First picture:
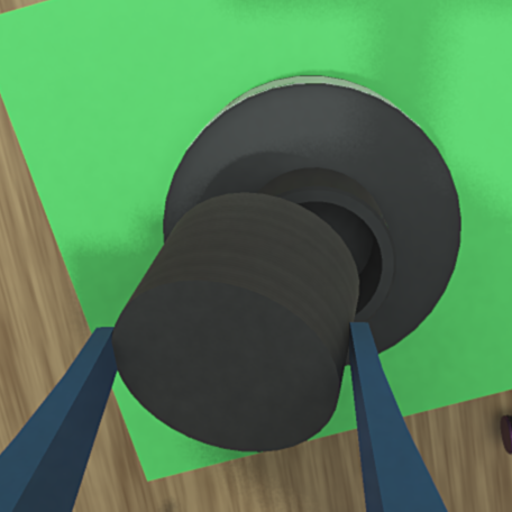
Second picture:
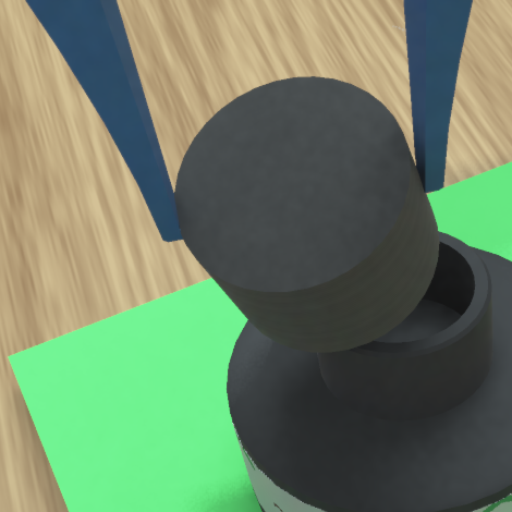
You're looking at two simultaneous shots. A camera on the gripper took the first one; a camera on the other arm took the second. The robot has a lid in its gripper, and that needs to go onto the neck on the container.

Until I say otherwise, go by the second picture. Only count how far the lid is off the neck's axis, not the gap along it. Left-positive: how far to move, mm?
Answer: -11.3 mm
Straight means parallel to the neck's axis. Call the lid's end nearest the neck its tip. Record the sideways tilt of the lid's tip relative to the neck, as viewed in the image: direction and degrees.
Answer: Right, 10°
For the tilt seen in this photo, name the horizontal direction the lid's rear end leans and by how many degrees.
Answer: Left, 10°
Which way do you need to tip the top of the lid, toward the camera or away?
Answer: away
